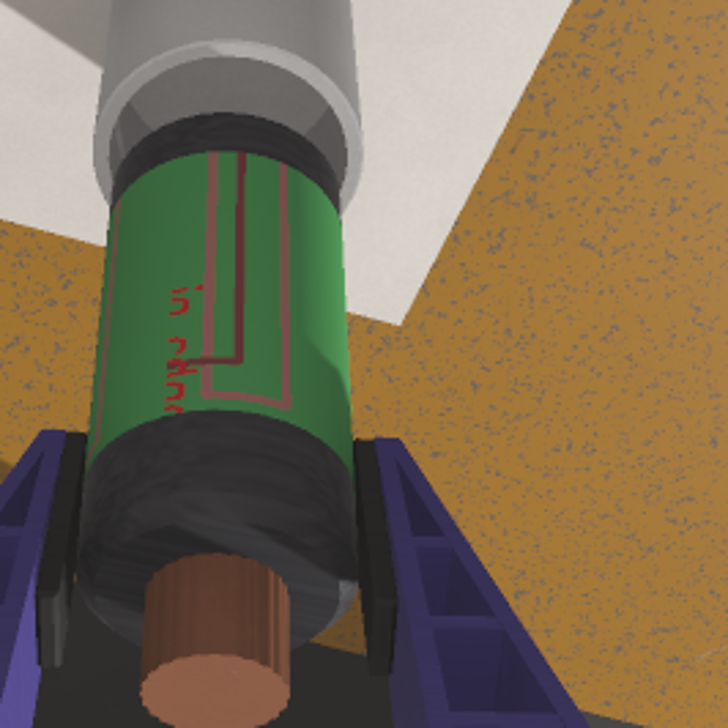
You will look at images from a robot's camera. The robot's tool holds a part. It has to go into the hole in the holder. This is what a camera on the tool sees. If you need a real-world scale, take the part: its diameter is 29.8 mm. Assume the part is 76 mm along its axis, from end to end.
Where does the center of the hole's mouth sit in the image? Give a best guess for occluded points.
(228, 161)
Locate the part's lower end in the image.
(225, 193)
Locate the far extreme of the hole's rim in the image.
(225, 255)
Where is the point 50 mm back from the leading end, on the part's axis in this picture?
(219, 492)
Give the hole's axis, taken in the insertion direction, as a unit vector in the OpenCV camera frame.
[0.01, -0.67, 0.74]
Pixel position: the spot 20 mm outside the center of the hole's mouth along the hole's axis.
(225, 254)
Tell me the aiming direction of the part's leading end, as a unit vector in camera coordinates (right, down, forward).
[0.01, -0.74, 0.67]
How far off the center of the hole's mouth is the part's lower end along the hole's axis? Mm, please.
2.8 mm
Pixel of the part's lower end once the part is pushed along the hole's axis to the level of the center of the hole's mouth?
(226, 181)
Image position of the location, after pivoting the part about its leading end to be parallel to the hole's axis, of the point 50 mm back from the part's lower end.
(219, 464)
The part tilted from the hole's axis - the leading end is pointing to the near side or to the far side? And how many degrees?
near side, 5.3°
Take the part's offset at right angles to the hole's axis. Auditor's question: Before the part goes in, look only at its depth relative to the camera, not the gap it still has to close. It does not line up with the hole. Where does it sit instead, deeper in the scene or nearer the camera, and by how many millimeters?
Deeper in the scene, 3.2 mm
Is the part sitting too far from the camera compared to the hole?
Yes
